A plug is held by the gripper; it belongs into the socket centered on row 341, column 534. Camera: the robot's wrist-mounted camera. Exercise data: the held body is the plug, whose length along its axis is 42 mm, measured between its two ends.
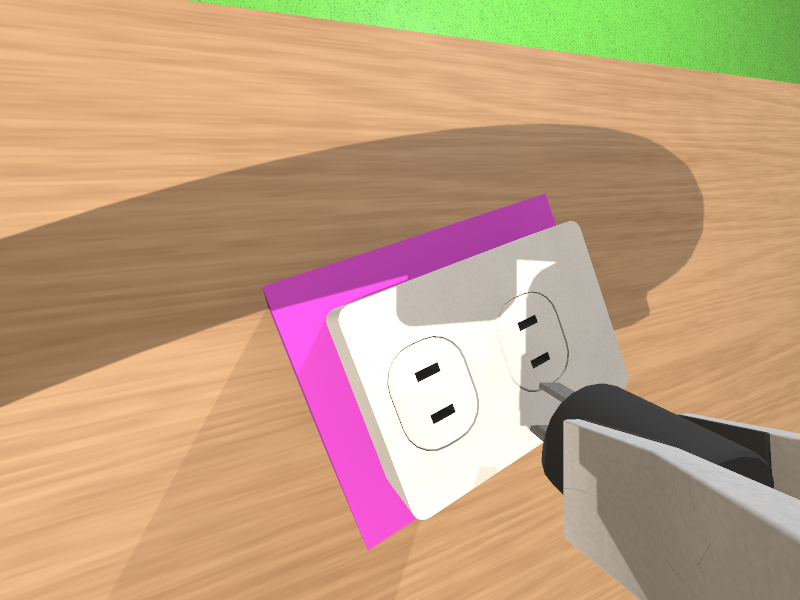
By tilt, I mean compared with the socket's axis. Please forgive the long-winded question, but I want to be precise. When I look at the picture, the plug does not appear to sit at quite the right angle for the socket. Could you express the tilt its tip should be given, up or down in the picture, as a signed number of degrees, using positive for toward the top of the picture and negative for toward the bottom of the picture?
-15°
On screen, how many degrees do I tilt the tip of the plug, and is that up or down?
15°, down
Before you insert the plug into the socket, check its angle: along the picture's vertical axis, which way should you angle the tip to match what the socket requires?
Down
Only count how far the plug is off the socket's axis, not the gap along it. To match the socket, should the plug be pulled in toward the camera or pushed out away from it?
Pushed out
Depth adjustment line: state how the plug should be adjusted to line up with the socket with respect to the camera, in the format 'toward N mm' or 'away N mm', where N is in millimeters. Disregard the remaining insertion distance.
away 3.4 mm
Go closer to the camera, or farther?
Farther.
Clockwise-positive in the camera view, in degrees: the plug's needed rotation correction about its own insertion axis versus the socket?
-24°
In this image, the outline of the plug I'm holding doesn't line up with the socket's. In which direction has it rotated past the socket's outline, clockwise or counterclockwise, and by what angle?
Clockwise, 24°.
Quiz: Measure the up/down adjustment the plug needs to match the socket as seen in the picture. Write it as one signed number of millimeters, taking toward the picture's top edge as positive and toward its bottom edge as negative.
+18.1 mm
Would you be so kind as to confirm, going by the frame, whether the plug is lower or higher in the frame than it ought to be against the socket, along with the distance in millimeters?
Lower, 18.1 mm
